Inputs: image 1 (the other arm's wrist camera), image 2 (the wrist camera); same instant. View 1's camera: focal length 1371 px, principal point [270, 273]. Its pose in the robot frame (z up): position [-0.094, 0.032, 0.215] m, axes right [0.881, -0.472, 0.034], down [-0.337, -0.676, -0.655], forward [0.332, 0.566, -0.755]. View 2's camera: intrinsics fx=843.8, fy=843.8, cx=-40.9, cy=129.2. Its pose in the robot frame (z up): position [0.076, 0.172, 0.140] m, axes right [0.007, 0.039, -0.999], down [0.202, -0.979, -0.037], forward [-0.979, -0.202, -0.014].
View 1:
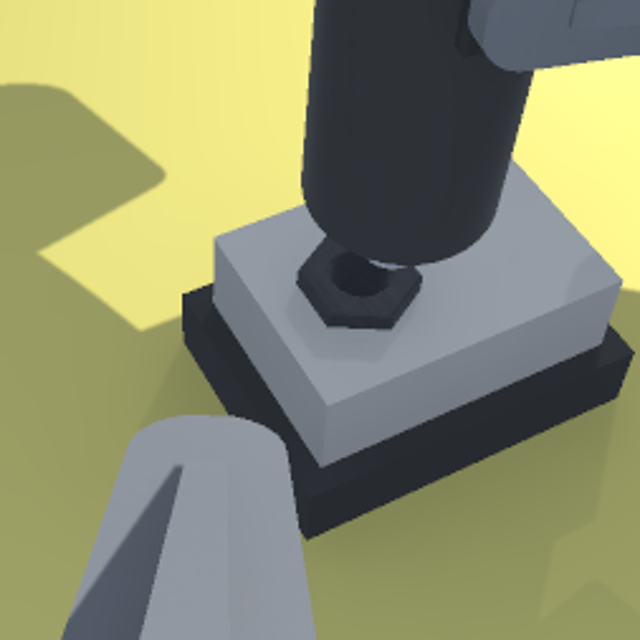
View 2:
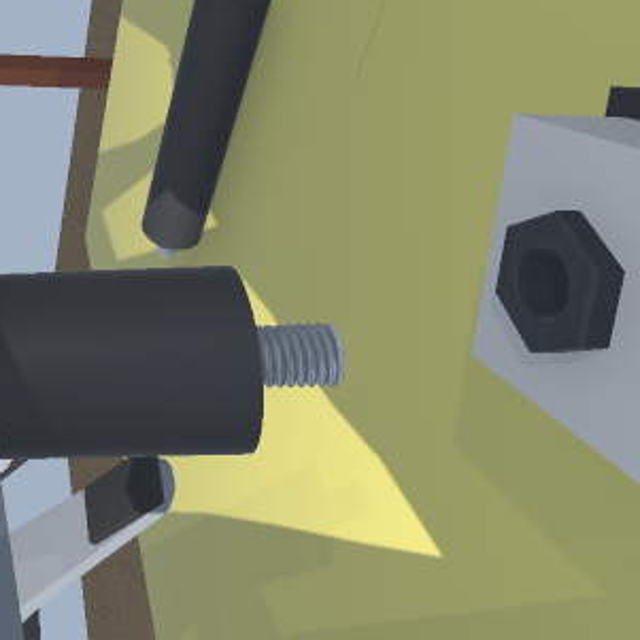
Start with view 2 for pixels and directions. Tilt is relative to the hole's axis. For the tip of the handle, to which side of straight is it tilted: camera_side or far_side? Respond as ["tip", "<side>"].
["tip", "camera_side"]
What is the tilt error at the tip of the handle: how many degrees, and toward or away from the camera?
5° toward the camera
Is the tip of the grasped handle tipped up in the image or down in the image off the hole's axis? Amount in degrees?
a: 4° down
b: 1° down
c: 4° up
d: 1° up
c
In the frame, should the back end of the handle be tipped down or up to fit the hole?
up
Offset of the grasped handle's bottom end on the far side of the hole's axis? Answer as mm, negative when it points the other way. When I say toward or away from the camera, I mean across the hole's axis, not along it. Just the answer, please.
9.7
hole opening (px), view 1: [360, 272]
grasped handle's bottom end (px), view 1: [389, 244]
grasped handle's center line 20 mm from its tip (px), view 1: [407, 140]
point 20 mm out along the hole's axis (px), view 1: [373, 171]
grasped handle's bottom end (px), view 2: [333, 354]
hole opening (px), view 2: [540, 282]
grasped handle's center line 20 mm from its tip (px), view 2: [173, 359]
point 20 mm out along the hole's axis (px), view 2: [372, 276]
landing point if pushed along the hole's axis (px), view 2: [495, 359]
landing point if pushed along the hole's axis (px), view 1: [374, 347]
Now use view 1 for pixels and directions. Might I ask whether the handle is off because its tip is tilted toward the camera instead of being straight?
No
